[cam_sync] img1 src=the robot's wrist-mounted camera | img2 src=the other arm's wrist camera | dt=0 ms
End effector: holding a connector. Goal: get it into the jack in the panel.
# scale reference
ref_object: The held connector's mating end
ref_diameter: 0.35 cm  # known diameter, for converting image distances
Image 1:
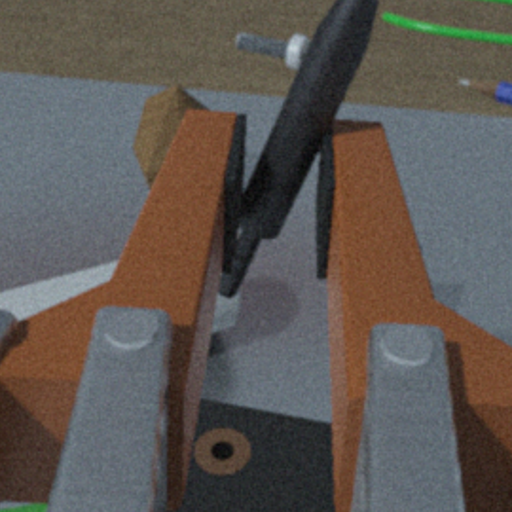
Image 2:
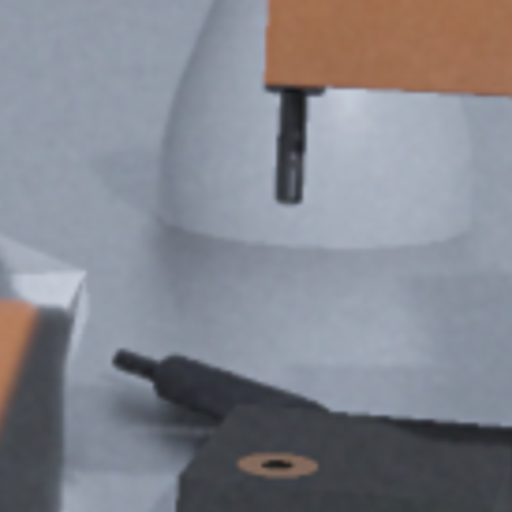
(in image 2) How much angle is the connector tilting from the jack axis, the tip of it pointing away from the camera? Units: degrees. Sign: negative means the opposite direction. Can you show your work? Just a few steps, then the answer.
If it were straight, the connector would be seen about 80° from end-on
It's seen about 98° from end-on
Its top leans 98 - 80 = 18° further from the camera, so its tip points nearer to the camera
=> -18
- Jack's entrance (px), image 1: (222, 450)
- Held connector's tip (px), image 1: (225, 292)
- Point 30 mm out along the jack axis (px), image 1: (228, 309)
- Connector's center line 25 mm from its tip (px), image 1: (284, 164)
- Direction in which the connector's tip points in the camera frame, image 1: [-0.38, 0.86, 0.35]
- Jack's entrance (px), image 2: (277, 465)
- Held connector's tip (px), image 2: (288, 204)
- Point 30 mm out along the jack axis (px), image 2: (287, 227)
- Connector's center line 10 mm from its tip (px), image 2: (292, 123)
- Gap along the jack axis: 33.0 mm
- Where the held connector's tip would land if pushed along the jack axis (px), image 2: (276, 466)
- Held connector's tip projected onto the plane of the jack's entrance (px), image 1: (218, 450)
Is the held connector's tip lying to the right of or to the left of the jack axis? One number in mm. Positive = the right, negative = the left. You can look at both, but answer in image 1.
-0.6
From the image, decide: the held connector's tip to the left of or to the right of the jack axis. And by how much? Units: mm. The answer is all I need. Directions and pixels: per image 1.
0.6 mm left
